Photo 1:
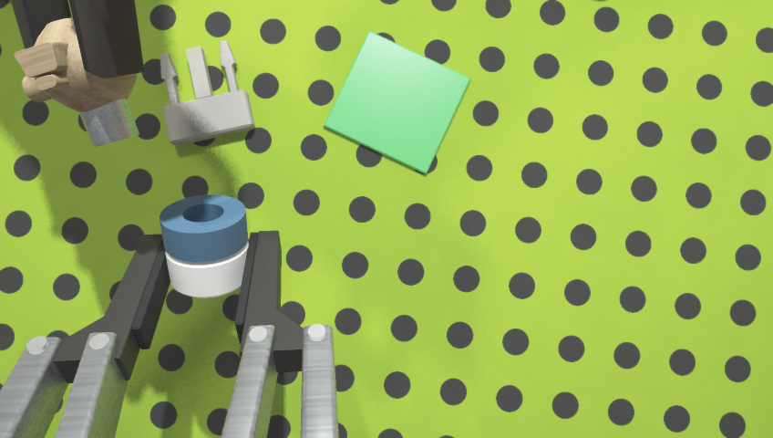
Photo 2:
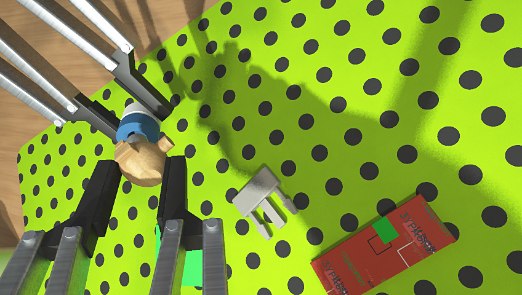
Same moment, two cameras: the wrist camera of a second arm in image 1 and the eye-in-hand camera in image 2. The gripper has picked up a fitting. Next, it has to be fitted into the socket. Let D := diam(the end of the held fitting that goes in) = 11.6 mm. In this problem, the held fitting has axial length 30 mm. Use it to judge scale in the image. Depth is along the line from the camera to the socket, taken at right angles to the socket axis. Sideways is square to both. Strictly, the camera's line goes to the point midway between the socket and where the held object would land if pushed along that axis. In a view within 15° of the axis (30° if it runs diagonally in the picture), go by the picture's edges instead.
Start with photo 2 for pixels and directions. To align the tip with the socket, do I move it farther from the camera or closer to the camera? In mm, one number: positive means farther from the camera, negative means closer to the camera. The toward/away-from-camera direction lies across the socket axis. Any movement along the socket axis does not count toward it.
19.2
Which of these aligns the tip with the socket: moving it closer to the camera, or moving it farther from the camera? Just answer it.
farther
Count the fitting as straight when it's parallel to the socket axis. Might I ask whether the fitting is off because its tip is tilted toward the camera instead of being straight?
No
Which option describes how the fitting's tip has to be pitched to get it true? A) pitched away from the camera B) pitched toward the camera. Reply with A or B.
B
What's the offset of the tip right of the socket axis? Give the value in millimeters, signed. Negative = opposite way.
0.1
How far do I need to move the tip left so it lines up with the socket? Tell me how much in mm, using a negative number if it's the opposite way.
0.1
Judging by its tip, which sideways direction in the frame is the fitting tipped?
Left
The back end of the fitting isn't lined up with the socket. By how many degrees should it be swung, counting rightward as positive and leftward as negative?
-19°
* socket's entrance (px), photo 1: (203, 212)
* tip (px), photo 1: (117, 141)
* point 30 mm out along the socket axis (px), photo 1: (190, 115)
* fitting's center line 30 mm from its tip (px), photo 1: (69, 22)
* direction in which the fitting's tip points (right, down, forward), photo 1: [0.26, 0.93, 0.27]
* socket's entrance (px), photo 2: (137, 138)
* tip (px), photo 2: (136, 142)
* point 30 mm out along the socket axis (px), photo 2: (128, 173)
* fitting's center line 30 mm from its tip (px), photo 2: (150, 177)
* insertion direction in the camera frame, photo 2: [-0.10, -0.65, 0.76]
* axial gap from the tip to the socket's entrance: 25.4 mm
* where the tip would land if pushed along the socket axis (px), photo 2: (143, 114)
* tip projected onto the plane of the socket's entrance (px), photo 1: (134, 225)
